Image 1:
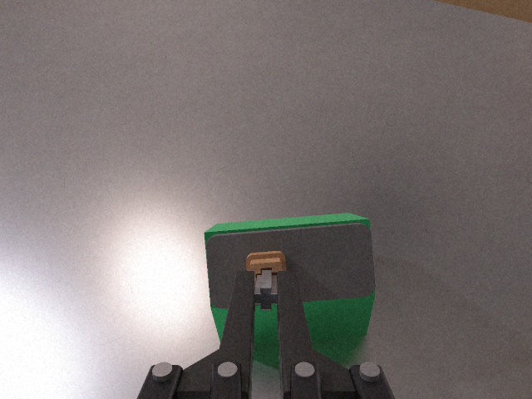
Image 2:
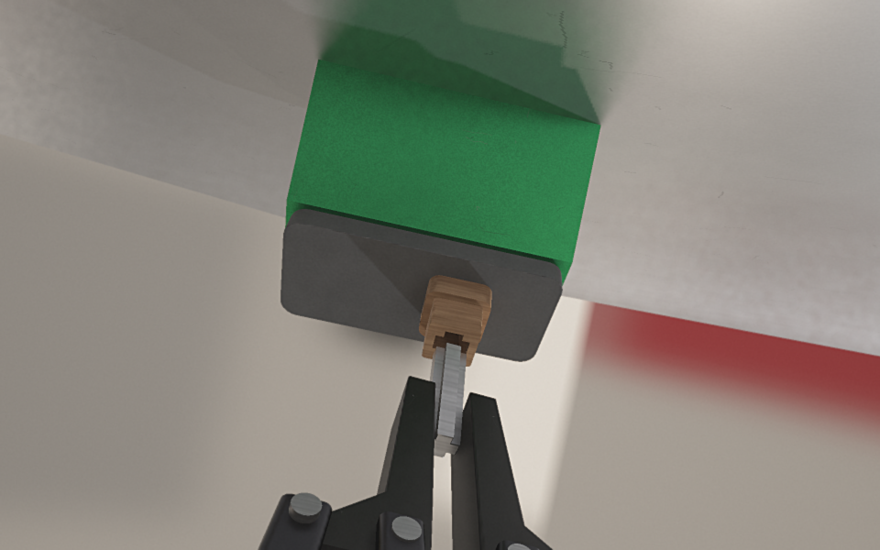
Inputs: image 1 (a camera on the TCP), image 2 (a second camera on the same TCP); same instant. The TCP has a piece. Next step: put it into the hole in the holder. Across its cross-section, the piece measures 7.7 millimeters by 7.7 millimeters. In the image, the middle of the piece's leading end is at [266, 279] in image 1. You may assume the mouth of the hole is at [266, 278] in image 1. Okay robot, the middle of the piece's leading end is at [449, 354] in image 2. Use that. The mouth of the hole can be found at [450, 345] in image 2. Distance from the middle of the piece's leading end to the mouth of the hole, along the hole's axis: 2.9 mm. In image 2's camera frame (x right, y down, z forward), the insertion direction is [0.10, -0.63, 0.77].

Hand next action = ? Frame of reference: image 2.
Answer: Roll the piece 5 degrees anticlockwise, as seen from its tail end. Then push it straight in.
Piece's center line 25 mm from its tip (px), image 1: [265, 296]
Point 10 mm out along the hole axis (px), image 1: [266, 284]
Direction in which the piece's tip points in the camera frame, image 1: [0.01, -0.04, 1.00]
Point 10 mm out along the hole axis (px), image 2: [447, 375]
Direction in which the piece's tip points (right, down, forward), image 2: [0.08, -0.63, 0.77]
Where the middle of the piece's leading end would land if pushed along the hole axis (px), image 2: [450, 345]
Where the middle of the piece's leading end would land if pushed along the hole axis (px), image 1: [266, 278]
